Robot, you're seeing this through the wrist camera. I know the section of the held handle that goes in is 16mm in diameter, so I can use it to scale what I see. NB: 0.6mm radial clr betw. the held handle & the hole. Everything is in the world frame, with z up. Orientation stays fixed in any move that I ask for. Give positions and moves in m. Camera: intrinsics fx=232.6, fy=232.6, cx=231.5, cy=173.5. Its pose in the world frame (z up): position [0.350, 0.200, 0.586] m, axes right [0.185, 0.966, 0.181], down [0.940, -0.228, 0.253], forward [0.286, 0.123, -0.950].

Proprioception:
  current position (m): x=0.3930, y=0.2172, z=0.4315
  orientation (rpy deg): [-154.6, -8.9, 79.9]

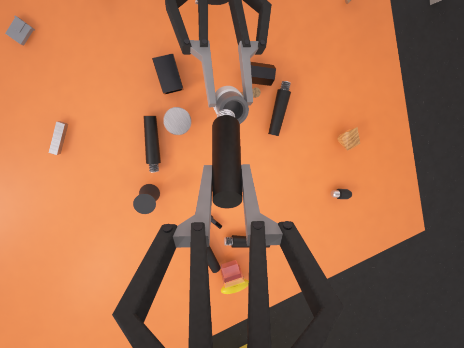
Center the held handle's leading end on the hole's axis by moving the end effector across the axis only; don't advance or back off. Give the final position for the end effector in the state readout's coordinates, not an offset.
x=0.3912, y=0.2255, z=0.4322

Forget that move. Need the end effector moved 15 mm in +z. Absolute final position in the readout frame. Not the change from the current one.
x=0.3930, y=0.2172, z=0.4465

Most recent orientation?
[-154.6, -8.9, 79.9]
